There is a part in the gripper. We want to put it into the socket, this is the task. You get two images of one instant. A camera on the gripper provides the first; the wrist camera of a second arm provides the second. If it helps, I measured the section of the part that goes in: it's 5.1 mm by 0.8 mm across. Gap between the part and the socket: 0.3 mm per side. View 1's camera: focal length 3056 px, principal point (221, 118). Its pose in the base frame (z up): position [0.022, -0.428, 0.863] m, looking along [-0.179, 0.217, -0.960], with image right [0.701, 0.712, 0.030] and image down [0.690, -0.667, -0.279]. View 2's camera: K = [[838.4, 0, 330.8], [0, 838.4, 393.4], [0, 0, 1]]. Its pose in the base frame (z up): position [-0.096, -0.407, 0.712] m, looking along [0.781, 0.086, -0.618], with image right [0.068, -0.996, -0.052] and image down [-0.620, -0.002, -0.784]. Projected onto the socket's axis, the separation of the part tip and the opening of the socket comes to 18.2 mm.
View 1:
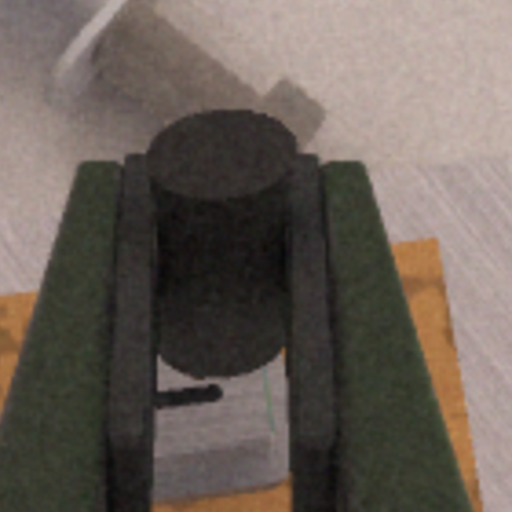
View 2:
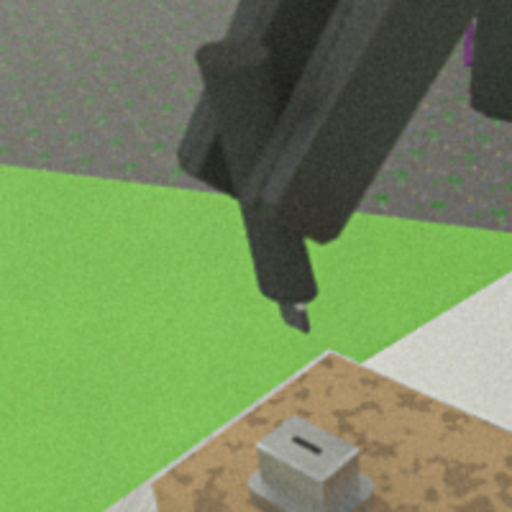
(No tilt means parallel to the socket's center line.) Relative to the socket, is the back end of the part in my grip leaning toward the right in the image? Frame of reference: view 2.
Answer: No

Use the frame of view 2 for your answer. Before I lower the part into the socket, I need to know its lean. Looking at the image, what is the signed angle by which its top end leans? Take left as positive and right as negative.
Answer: 6°

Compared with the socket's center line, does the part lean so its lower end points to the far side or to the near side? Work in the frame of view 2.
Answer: Far side

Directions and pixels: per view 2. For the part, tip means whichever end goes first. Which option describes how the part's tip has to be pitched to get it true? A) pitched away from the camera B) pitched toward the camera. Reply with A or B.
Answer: B

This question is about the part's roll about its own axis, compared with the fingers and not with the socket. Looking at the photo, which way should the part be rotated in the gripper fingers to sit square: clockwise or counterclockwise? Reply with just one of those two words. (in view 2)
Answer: clockwise

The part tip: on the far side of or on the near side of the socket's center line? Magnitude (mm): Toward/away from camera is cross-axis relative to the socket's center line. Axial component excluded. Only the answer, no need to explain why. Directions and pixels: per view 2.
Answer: 2.8 mm to the far side

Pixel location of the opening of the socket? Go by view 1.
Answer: (186, 396)

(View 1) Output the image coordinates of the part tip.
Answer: (221, 372)

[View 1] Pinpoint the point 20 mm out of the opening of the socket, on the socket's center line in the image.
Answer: (192, 342)

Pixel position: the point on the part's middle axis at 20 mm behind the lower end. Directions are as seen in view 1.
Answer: (221, 263)

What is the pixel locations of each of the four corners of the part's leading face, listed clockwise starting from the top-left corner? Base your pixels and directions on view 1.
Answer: (192, 371), (249, 364), (250, 373), (193, 380)

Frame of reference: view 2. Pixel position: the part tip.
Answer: (297, 327)

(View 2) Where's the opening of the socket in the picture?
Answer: (306, 444)

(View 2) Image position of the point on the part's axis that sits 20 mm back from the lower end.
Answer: (266, 197)

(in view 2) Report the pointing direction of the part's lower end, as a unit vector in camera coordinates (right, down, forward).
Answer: [0.15, 0.69, 0.71]

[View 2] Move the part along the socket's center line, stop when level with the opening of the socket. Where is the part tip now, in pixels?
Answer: (306, 432)

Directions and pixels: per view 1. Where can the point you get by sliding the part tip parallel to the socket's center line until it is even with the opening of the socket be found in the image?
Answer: (214, 420)
